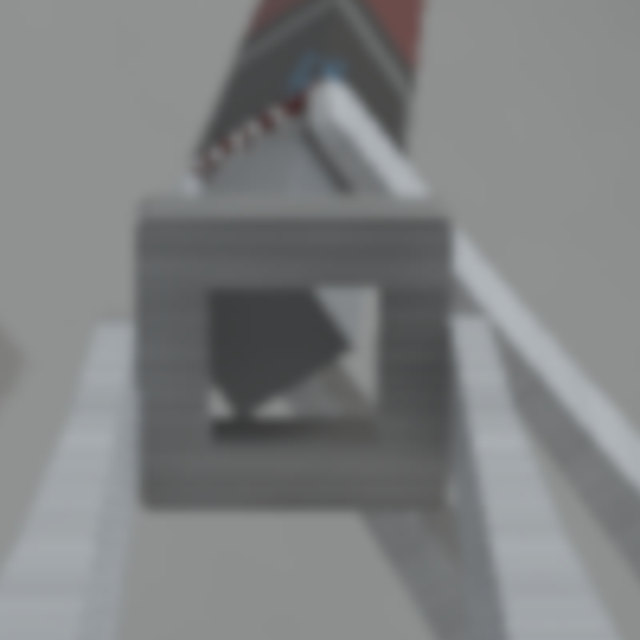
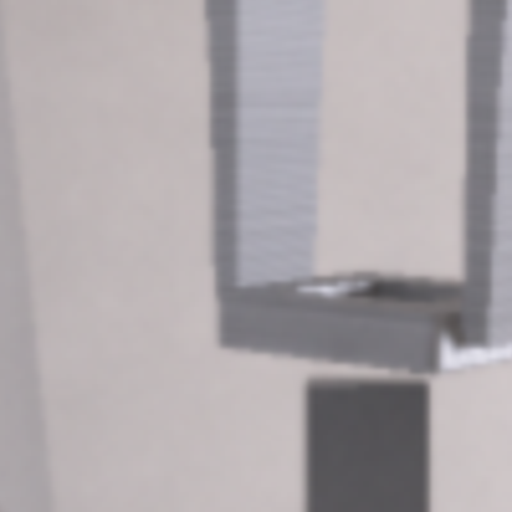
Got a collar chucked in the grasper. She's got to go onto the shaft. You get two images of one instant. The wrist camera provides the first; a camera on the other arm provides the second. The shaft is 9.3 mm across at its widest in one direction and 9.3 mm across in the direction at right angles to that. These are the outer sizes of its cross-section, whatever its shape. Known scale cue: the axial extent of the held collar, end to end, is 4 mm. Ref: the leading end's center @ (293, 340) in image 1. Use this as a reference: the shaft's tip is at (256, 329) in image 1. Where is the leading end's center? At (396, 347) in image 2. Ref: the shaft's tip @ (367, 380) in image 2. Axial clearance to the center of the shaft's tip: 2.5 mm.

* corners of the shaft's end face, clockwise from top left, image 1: (158, 309), (275, 233), (355, 349), (238, 422)
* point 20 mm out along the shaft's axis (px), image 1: (226, 444)
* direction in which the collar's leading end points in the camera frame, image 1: [-0.01, -0.22, 0.97]
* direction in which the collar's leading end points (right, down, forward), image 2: [-0.03, 0.99, 0.15]
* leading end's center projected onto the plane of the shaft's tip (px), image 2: (397, 381)
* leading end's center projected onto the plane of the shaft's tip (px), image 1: (296, 327)

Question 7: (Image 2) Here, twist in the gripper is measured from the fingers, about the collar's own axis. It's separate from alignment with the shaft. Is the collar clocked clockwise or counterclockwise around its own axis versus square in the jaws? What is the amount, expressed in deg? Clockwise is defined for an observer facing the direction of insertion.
0°

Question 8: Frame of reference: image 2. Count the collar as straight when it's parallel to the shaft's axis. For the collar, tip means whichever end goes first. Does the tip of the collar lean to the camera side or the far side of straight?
It leans to the far side, by 5°.

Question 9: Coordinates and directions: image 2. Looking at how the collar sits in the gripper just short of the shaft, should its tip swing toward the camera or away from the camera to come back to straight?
Its tip should swing 5° toward the camera.

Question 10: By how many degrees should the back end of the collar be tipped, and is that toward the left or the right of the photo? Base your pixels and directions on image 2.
2°, toward the left.

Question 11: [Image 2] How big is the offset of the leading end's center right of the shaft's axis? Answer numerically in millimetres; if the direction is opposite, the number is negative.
2

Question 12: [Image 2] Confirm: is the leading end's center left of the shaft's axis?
no

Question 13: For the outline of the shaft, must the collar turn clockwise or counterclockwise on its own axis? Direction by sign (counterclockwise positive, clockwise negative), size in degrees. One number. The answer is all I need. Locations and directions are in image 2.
35

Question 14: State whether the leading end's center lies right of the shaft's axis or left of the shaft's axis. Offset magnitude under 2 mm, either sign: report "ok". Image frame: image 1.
right

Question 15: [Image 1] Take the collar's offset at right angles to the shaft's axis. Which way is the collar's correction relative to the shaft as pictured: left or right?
Left
